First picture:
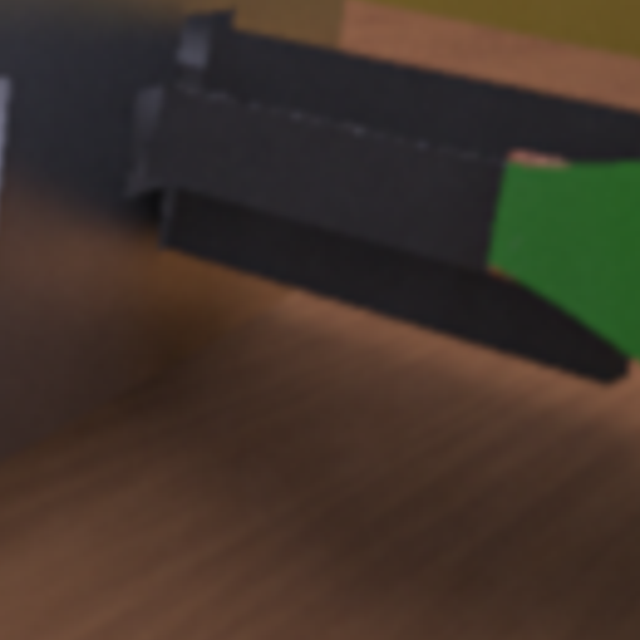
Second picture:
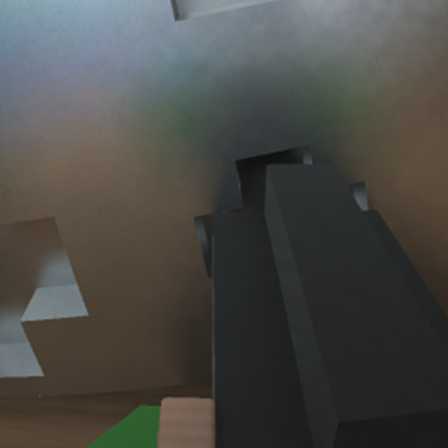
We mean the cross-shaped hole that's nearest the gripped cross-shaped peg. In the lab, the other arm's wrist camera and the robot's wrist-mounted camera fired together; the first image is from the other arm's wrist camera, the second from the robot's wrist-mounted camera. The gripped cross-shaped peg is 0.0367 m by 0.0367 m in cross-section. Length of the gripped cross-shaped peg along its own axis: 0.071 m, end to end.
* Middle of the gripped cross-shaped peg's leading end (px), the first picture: (210, 137)
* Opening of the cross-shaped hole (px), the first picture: (198, 126)
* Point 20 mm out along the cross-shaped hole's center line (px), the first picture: (304, 152)
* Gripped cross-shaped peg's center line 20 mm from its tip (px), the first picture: (316, 164)
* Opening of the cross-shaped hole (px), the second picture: (285, 232)
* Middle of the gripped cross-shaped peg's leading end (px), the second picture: (294, 241)
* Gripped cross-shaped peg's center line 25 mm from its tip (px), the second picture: (313, 305)
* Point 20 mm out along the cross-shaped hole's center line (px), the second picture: (299, 279)
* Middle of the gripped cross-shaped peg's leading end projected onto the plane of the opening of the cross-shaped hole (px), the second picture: (293, 237)
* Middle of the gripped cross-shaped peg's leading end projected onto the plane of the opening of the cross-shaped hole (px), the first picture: (201, 135)
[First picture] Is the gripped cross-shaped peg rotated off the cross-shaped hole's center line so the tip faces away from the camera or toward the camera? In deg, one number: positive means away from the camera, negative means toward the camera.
0
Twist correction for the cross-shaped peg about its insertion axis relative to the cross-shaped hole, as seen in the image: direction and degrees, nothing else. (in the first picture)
counterclockwise 12°
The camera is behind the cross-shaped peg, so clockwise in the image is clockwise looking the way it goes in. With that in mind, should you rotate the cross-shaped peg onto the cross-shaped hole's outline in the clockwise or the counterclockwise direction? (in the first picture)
Rotate it in the counterclockwise direction.
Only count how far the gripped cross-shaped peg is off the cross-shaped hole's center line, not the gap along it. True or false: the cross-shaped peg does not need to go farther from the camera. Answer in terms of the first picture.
True
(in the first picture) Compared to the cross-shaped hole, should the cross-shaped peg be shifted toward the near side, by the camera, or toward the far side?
Toward the near side, 2 mm.
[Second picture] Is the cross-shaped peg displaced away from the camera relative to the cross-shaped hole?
Yes
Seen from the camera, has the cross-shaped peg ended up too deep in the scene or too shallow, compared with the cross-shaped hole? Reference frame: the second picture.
Too deep
